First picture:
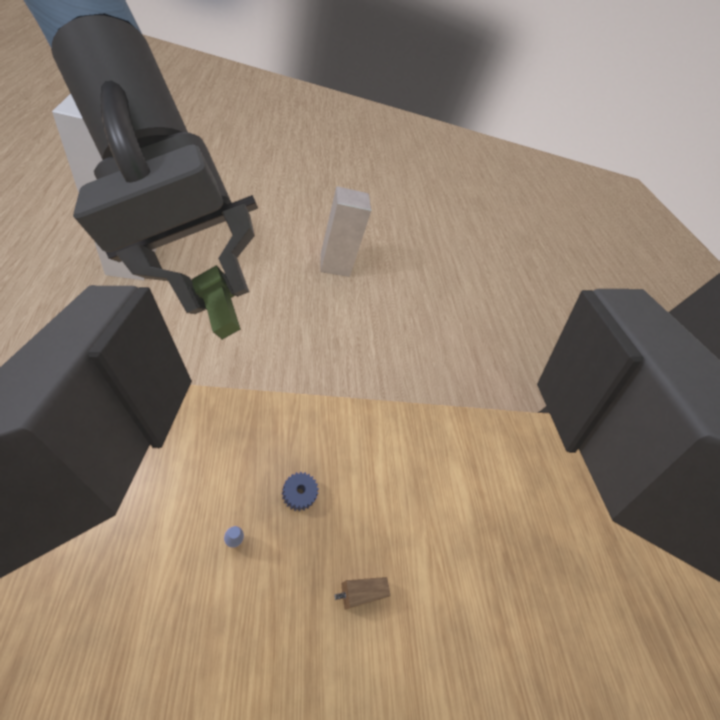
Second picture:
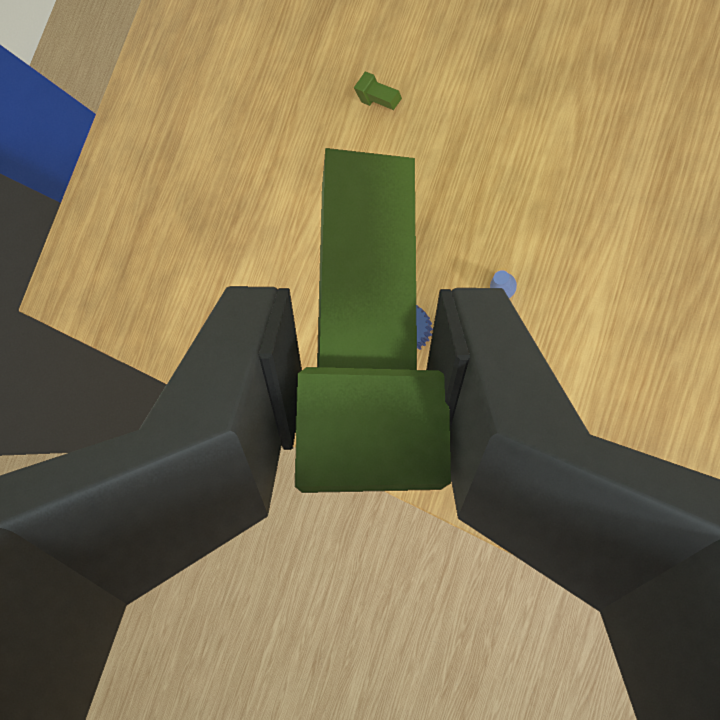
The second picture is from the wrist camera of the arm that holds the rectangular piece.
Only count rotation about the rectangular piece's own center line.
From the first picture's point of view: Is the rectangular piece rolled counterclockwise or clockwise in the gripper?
Counterclockwise
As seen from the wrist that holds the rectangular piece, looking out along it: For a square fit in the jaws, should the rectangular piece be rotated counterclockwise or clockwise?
Counterclockwise
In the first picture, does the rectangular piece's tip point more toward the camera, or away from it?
Toward
